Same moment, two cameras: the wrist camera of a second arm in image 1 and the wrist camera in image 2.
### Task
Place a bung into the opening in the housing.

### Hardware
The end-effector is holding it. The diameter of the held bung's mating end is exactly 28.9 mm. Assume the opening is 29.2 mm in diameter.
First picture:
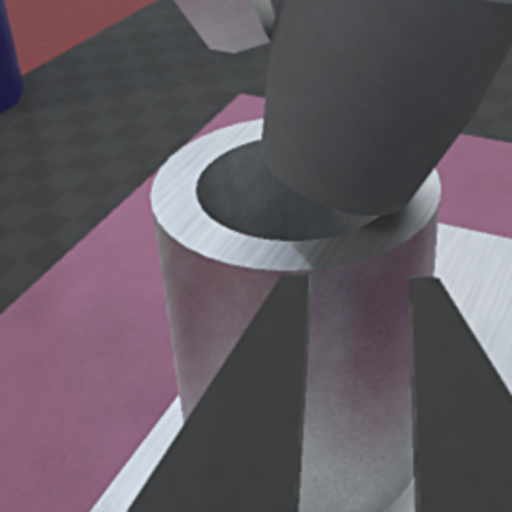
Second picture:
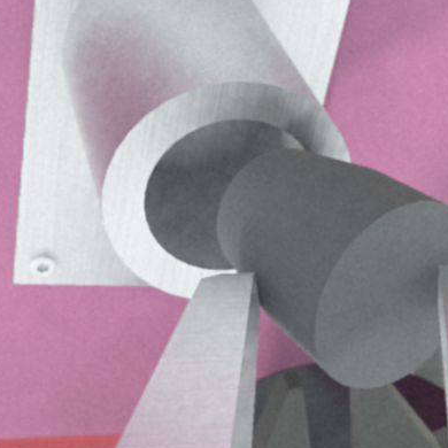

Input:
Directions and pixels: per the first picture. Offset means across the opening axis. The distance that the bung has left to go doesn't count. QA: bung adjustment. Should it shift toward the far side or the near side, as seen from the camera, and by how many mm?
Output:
Far side, 2 mm
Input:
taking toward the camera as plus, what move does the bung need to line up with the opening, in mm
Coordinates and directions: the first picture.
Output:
-2 mm
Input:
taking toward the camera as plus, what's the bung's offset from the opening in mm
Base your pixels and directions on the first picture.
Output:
+2 mm
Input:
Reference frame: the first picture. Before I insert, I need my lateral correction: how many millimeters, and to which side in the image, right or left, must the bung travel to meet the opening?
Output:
6 mm, left
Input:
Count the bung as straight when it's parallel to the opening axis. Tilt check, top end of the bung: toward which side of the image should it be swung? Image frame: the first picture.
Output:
Left
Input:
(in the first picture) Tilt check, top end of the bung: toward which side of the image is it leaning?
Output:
Right
